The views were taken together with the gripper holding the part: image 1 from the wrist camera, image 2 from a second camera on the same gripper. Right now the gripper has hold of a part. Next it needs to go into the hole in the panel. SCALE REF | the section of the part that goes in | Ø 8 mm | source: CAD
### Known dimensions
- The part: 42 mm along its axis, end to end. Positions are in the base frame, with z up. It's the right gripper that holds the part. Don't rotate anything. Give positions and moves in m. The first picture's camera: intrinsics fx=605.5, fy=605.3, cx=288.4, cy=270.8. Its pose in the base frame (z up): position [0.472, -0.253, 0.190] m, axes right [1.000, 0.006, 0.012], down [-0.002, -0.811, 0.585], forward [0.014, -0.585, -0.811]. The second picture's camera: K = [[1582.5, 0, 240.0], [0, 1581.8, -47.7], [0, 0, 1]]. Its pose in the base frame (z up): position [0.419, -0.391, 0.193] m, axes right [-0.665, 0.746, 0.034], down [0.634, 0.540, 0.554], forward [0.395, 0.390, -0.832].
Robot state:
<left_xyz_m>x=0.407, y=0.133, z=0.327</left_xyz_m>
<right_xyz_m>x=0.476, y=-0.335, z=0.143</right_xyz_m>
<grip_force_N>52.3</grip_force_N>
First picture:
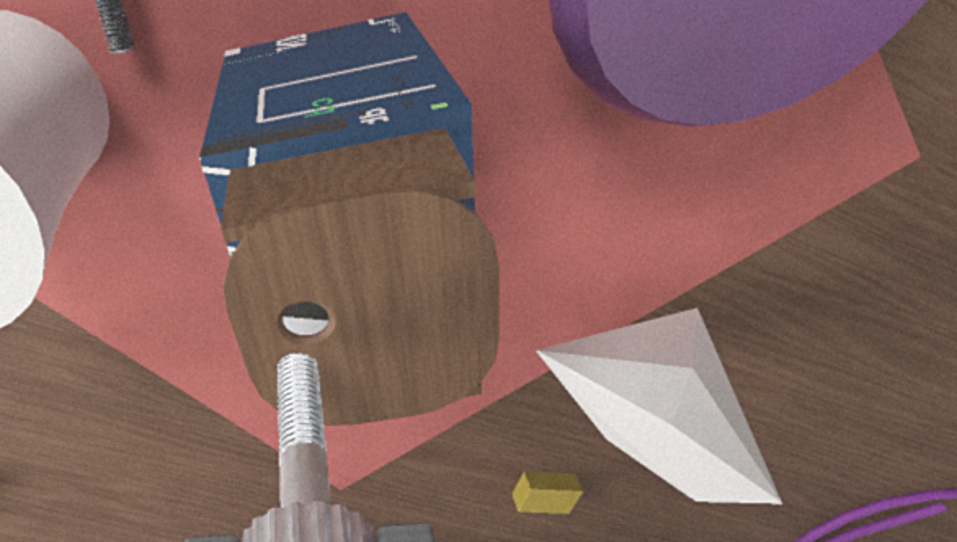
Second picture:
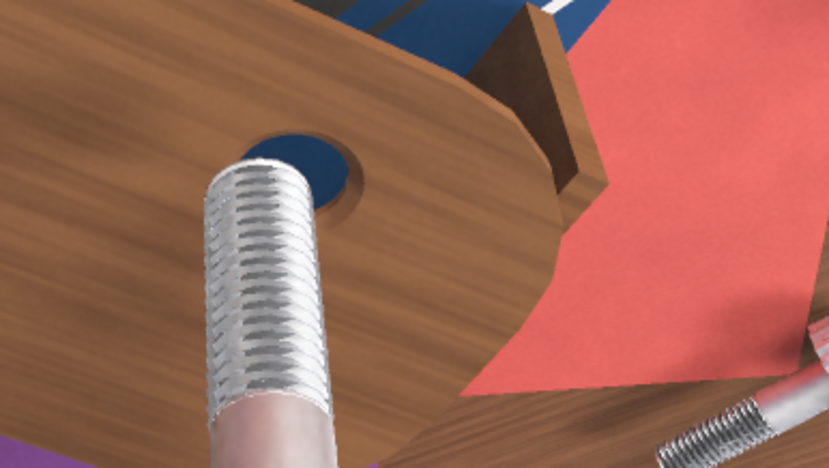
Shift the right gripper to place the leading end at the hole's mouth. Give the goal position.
x=0.478, y=-0.329, z=0.137
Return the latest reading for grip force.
52.3 N
